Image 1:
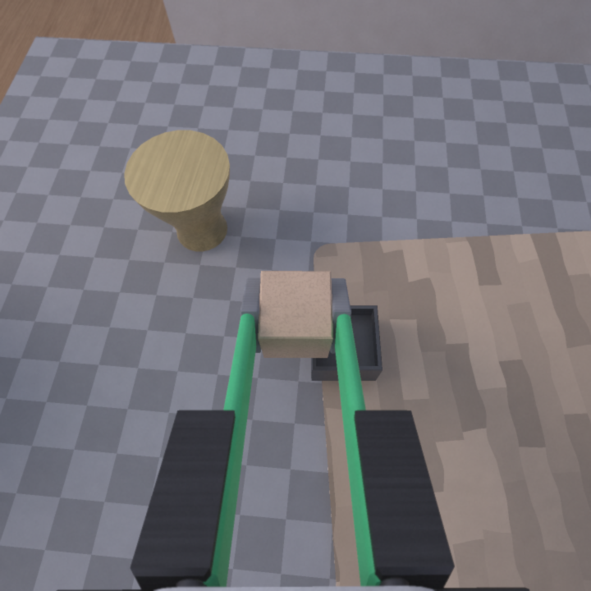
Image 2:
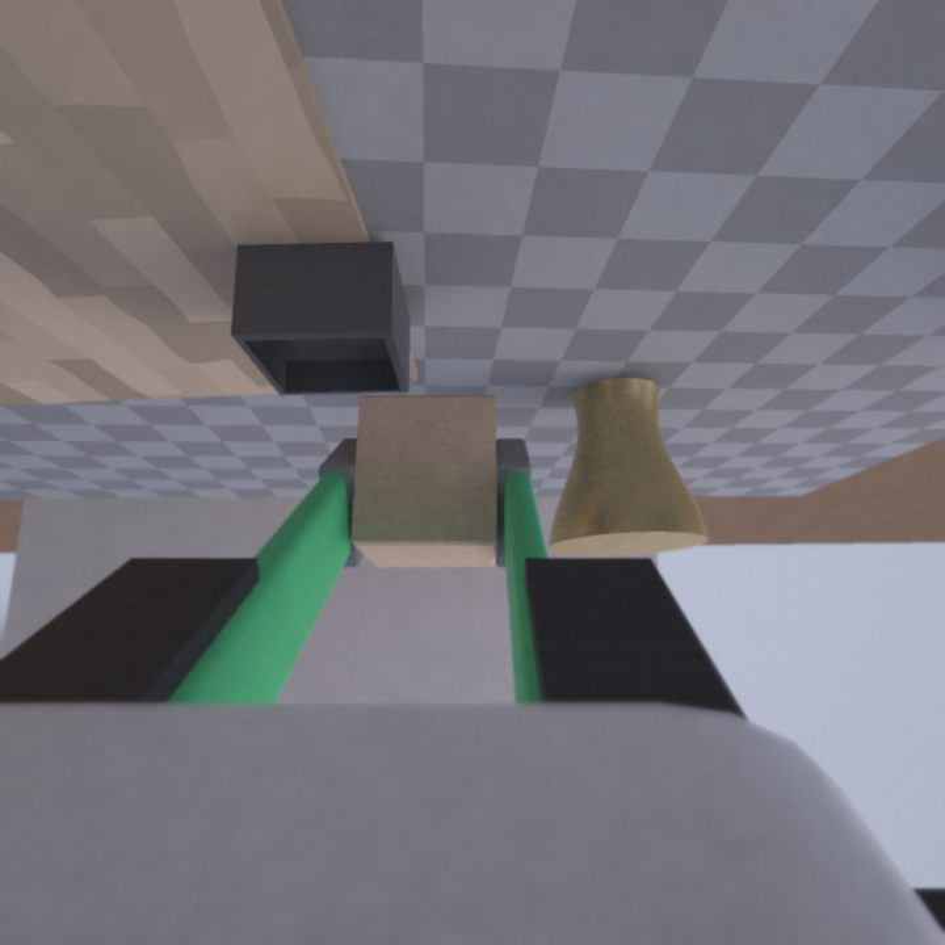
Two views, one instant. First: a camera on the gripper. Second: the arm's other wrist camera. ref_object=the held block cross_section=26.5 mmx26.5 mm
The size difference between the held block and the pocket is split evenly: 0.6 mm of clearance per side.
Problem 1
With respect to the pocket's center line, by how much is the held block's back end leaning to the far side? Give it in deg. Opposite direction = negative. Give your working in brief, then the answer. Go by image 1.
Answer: If it were straight, the held block would be seen about 20° from end-on
It's seen about 18° from end-on
Its back end leans 20 - 18 = 2° to the near side, so its leading end points to the far side
Answer: -2
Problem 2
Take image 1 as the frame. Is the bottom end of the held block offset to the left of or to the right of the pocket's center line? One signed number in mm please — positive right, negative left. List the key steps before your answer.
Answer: Leading end at (295, 328), pocket at (345, 336)
Gap along the axis ≈ 12.5 mm
Pushed straight in, it lands at (296, 337)
Its miss has a component of 48.9 px left
Scale that way ≈ 2.18 px/mm
Offset = 48.9 / 2.18 = 22.4 mm
Answer: -22.4
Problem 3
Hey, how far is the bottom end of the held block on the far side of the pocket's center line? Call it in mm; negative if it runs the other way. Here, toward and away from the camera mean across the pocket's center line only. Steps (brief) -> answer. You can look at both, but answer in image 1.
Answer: Image 1: leading end at (295, 328), pocket at (345, 336)
Image 2: leading end at (433, 419), pocket at (329, 367)
Let g be the gap along the axis, d the offset away from image 1's camera, and s the offset to the right in image 1
s ≈ -22.4 mm
In image 1 it looks -2.1 mm out along the axis: 0.33 g + 0.93 d + 0.16 s = -2.1
In image 2 it looks 9.2 mm out along the axis: 0.92 g + 0.4 d + 0.05 s = 9.2
Solving: g = 12.4 mm, d = -2.8 mm
Answer: -2.8
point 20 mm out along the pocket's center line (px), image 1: (349, 321)
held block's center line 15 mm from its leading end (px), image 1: (295, 316)
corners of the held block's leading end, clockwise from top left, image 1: (267, 300), (324, 301), (325, 356), (265, 356)
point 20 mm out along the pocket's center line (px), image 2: (326, 455)
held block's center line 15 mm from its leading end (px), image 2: (431, 486)
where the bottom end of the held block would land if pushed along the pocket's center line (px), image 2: (432, 365)
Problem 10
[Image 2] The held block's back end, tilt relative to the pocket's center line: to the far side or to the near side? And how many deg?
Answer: 2° to the near side
